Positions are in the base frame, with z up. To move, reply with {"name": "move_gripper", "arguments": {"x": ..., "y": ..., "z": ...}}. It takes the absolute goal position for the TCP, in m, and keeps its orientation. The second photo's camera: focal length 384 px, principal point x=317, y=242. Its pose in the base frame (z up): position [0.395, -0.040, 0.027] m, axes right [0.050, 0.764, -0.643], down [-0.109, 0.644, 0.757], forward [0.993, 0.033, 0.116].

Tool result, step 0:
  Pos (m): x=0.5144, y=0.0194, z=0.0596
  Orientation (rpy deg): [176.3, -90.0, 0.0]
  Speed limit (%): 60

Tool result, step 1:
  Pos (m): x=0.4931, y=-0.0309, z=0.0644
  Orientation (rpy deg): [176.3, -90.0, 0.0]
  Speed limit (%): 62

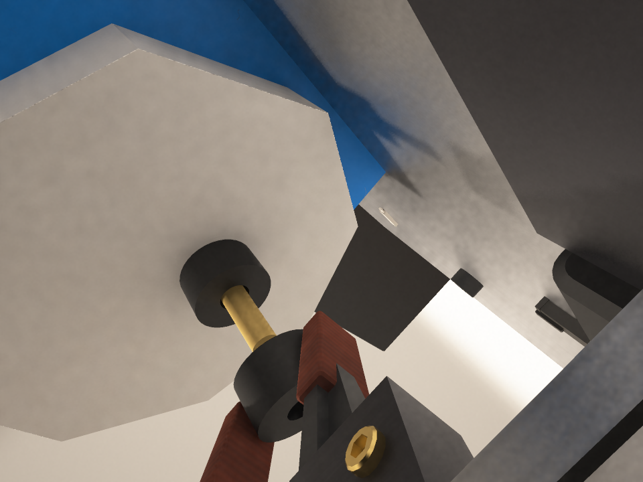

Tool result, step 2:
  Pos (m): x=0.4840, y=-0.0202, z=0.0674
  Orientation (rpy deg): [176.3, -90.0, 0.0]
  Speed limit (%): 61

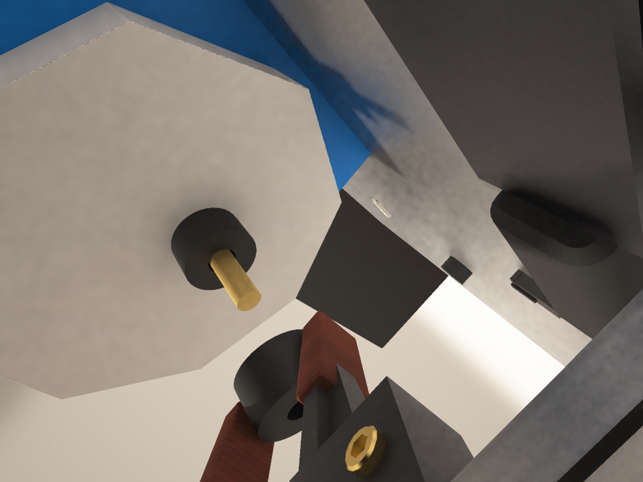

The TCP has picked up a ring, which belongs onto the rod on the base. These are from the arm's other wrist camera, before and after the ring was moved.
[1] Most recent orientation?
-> [176.3, -90.0, 0.0]
